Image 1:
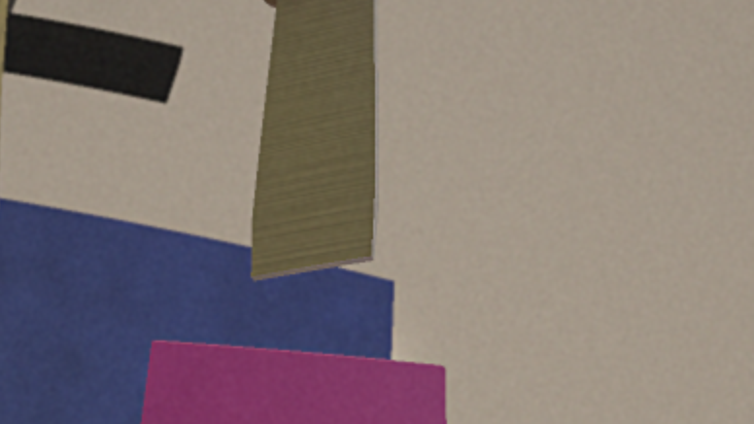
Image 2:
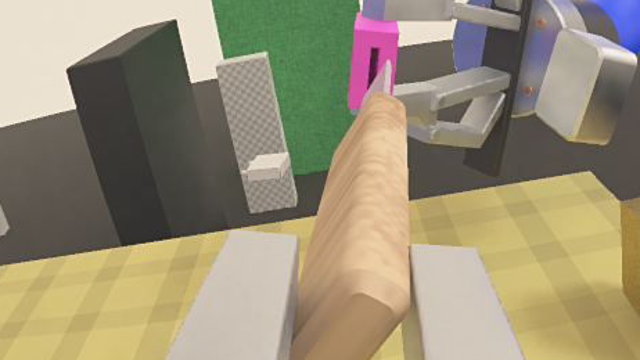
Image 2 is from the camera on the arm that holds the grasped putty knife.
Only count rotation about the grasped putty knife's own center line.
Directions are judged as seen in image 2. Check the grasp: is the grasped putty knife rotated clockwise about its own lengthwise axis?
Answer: Yes
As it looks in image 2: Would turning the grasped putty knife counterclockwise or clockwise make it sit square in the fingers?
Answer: Counterclockwise
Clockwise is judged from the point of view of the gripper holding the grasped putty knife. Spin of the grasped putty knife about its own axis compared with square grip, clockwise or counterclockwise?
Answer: Clockwise
